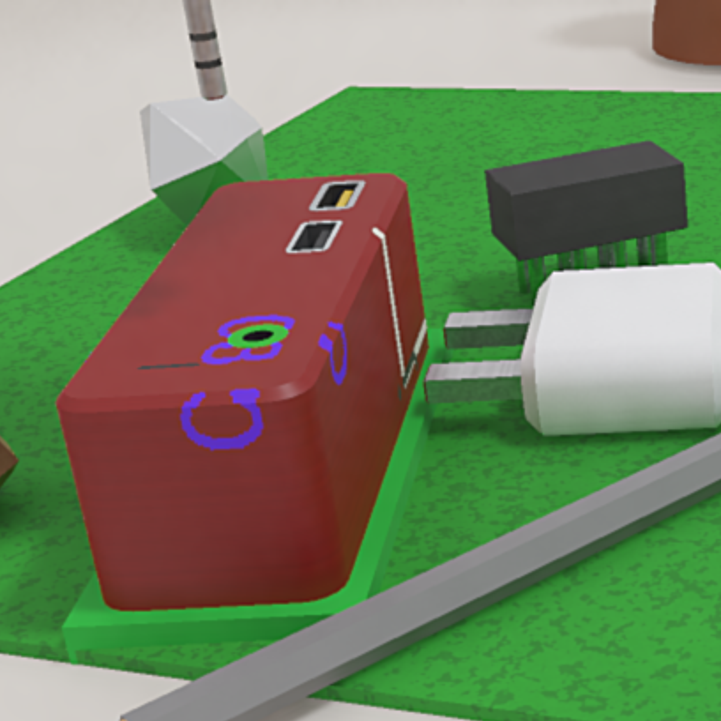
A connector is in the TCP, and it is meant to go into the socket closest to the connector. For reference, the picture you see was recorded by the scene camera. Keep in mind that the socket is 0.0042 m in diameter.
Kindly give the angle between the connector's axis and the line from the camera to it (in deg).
77°
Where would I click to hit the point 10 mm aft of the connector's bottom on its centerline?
(200, 20)
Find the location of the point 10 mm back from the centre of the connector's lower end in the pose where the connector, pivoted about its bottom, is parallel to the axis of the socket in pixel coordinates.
(200, 20)
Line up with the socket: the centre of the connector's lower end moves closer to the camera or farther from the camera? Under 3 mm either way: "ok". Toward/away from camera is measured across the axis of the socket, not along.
Closer
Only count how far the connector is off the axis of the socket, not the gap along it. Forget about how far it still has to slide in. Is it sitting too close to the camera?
No
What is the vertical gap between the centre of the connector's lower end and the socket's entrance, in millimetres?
29.8 mm
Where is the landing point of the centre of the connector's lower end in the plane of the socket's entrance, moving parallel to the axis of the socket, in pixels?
(254, 313)
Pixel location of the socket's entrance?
(257, 336)
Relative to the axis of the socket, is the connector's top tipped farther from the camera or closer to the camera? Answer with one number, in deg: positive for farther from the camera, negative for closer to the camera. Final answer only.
0
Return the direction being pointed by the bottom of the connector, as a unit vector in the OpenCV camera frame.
[0.08, 0.89, 0.45]
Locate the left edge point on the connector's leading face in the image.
(205, 99)
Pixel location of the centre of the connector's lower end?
(214, 98)
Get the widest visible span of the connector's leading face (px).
19 px
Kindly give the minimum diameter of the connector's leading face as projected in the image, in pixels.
4 px
